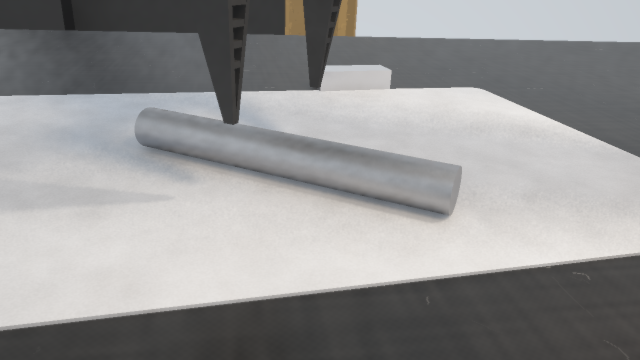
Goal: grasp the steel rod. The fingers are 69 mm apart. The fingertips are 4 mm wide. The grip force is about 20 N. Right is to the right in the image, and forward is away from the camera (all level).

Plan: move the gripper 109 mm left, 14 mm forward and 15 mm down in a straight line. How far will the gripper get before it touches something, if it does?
All the way
